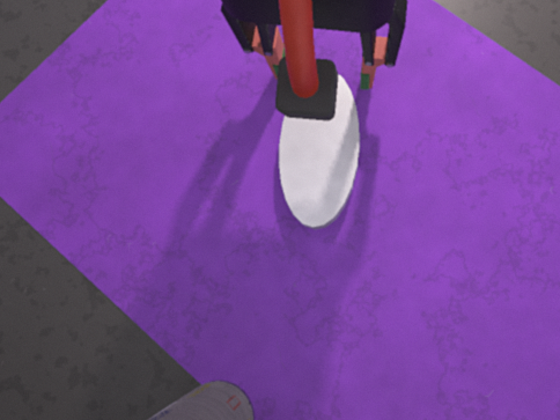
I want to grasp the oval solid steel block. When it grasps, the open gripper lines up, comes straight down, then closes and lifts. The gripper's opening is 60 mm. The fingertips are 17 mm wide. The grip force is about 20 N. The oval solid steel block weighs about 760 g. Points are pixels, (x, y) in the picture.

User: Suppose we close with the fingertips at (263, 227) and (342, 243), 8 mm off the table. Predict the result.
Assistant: It slips out as the fingers close.
